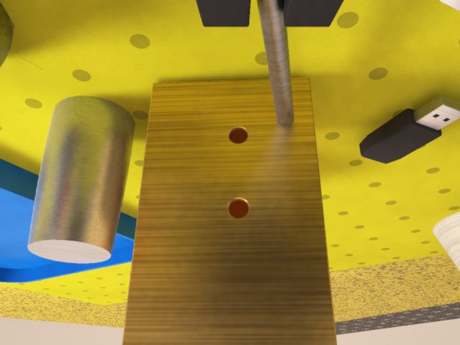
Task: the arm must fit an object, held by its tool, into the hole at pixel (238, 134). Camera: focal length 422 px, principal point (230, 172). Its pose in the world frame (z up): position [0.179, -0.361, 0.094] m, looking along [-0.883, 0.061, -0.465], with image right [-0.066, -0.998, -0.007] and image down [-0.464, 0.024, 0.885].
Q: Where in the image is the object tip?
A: (285, 119)
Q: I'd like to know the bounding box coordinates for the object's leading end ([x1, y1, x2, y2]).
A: [277, 112, 294, 127]
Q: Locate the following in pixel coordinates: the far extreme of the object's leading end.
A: (285, 112)
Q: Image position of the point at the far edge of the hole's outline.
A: (238, 126)
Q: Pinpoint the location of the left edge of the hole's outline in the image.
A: (228, 134)
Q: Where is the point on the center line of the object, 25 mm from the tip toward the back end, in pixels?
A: (280, 78)
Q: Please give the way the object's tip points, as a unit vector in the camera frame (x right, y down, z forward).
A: [0.18, 0.30, 0.94]
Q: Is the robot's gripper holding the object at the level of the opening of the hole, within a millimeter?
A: yes
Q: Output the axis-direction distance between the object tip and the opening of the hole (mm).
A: 1
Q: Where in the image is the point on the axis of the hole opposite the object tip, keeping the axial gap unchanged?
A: (238, 133)
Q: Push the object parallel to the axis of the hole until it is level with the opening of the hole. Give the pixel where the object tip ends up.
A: (285, 120)
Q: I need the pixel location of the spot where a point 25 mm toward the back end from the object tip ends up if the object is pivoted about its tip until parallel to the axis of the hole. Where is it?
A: (290, 63)
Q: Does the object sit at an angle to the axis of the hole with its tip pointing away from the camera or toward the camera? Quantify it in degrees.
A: 10° away
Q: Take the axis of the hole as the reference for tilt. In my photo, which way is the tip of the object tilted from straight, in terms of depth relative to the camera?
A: Away from the camera
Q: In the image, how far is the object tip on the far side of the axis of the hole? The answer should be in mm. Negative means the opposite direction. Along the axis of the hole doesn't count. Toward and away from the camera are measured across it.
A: 5
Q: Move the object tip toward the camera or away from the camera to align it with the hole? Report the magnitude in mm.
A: 5 mm toward
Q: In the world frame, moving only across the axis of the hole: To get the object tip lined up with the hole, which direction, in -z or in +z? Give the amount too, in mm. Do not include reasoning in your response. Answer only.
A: 5 mm +z
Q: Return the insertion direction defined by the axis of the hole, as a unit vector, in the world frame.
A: [-1.00, 0.00, 0.00]
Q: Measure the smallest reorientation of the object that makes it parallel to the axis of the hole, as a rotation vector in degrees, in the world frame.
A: [0, 10, -6]
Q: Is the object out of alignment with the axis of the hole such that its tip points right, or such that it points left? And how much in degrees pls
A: 6° right
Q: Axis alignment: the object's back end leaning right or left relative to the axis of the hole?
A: left
